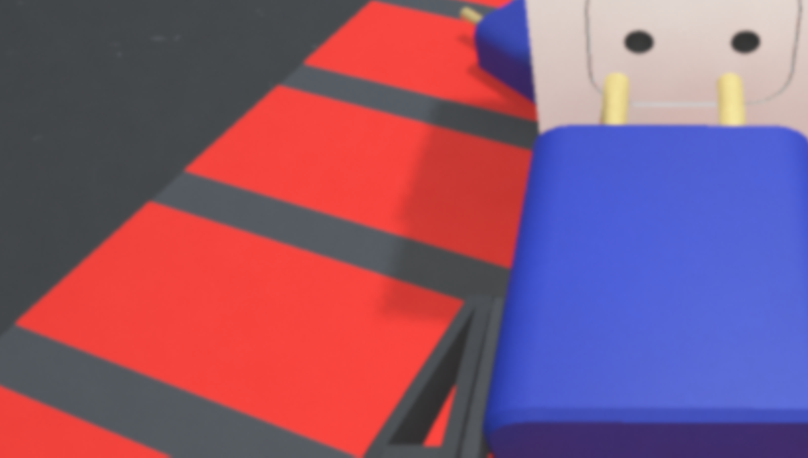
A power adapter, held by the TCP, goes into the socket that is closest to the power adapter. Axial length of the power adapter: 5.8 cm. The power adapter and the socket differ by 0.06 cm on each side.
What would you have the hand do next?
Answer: Tilt the power adapter's tail end 5° nearer to the camera, pivoting on its leading end. Move the power adapter 4 mm to the right and 1 mm nearer to the camera. Then slide it straight in.

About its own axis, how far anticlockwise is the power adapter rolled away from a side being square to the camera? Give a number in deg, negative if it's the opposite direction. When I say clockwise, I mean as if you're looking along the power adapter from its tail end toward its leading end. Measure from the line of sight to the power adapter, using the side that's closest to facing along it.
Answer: 0
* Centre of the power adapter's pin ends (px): (672, 80)
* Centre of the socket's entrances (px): (692, 42)
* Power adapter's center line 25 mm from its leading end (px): (672, 206)
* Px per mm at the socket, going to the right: 5.6

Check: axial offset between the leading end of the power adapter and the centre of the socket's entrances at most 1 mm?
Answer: No
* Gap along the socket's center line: 9 mm
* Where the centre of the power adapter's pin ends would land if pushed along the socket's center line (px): (671, 47)
